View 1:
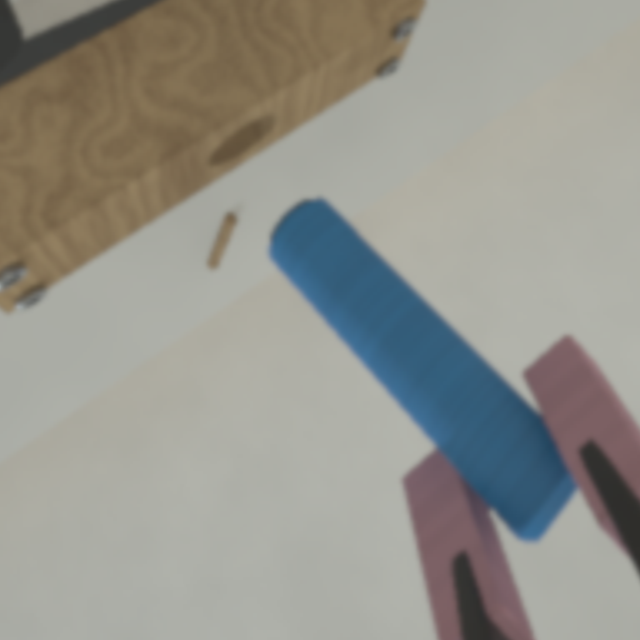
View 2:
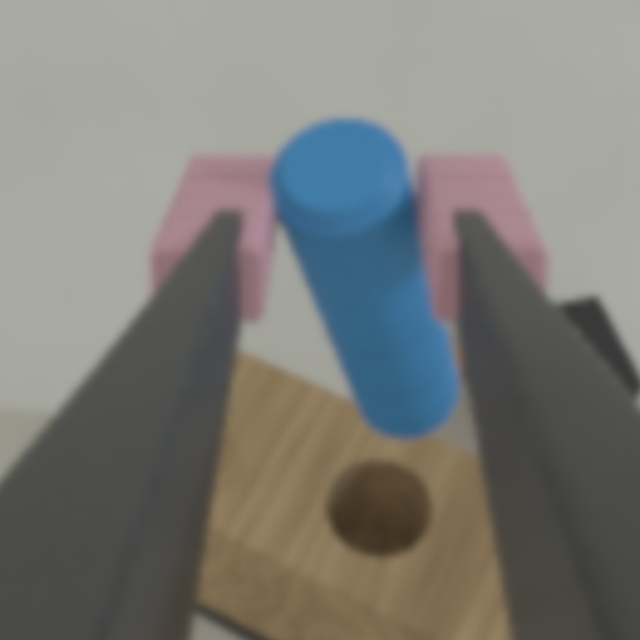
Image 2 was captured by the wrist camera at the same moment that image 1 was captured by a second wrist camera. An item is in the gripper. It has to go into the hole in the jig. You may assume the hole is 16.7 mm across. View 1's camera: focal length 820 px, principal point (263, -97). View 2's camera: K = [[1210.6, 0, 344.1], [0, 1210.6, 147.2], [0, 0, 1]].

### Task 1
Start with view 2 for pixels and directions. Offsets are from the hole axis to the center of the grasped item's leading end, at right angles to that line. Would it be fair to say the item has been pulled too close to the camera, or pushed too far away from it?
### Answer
pushed
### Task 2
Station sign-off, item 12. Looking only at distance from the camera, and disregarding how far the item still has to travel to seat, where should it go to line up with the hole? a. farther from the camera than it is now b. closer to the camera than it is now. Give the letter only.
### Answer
b
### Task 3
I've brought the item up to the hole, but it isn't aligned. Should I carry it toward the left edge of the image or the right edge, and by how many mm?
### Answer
The left edge, 2 mm
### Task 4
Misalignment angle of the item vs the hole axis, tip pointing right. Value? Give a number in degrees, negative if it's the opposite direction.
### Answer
11
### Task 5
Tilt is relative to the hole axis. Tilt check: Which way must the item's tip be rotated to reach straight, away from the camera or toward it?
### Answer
The tip must be rotated 12° toward the camera.
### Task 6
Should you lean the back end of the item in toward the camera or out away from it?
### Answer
away
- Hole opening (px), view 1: (243, 140)
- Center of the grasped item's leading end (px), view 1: (292, 222)
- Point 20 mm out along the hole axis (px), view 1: (301, 228)
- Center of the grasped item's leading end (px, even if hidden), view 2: (408, 394)
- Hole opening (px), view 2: (379, 507)
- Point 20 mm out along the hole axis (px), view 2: (389, 437)
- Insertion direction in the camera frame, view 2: [-0.05, 0.71, 0.70]
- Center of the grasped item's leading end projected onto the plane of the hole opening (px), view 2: (399, 452)
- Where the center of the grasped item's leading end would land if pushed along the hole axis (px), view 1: (247, 153)
